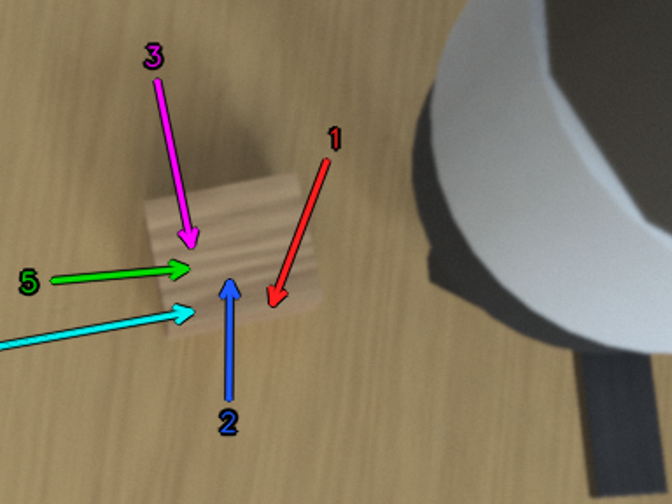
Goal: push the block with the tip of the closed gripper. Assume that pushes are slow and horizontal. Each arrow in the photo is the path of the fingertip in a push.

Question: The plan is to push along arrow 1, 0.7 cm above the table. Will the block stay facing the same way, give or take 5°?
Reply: No.
